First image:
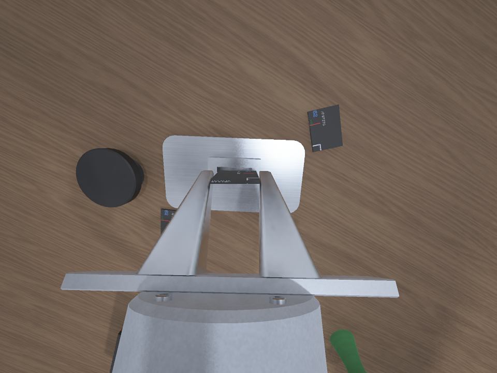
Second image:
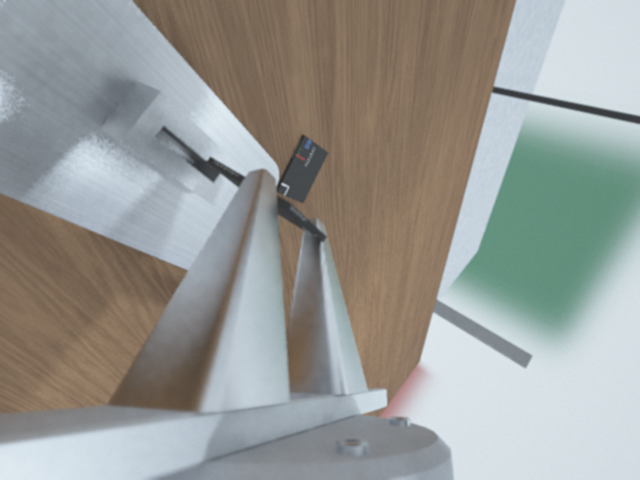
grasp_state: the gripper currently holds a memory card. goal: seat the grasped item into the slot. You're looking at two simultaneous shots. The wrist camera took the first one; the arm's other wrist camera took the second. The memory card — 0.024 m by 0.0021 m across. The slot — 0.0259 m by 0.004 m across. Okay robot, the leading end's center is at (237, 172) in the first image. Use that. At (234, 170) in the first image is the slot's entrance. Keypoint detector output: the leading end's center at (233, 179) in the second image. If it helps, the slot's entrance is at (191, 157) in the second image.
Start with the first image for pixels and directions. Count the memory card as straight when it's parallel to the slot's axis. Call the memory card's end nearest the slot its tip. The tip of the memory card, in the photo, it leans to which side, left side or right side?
left
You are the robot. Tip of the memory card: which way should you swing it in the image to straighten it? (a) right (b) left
a
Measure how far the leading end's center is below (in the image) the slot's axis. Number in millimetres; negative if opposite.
-1.0
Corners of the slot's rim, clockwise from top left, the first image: (216, 166), (251, 168), (251, 173), (216, 172)
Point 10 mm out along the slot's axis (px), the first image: (232, 172)
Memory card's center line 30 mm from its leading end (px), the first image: (235, 181)
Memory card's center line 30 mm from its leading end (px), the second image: (303, 222)
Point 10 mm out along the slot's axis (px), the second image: (209, 167)
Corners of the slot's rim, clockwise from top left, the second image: (164, 126), (221, 173), (214, 182), (156, 137)
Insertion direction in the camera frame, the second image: [-0.73, -0.43, 0.53]
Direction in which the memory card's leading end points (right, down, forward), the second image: [-0.75, -0.46, 0.48]
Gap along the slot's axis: 16.7 mm
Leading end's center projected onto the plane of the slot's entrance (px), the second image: (203, 162)
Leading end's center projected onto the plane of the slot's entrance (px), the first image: (239, 169)
